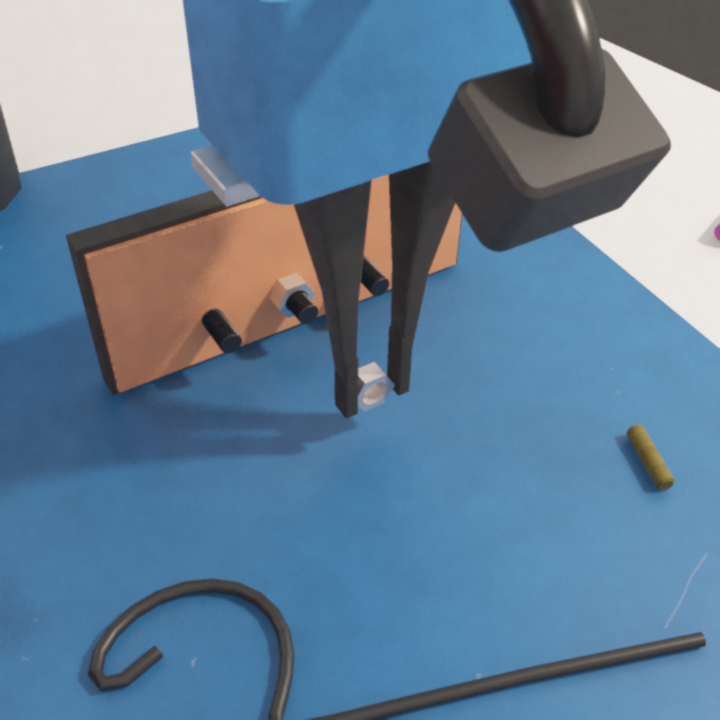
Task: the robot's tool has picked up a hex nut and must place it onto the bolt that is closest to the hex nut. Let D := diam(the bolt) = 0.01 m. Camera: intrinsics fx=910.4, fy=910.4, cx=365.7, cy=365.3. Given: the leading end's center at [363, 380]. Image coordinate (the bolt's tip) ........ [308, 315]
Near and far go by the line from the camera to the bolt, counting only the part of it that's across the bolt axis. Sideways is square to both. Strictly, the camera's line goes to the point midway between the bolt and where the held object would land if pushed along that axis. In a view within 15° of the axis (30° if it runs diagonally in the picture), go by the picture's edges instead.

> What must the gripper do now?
It's lined up and straight, so push it straight on.
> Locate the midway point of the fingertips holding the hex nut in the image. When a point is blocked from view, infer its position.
[372, 398]
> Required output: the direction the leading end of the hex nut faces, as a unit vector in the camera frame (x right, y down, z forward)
[-0.52, -0.61, 0.60]
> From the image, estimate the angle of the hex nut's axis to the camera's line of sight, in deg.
54°
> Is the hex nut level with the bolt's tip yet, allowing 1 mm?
No
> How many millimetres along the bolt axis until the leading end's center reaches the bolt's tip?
44.4 mm
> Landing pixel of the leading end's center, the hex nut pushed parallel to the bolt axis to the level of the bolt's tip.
[309, 315]
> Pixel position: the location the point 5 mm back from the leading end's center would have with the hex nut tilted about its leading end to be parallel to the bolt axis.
[370, 387]
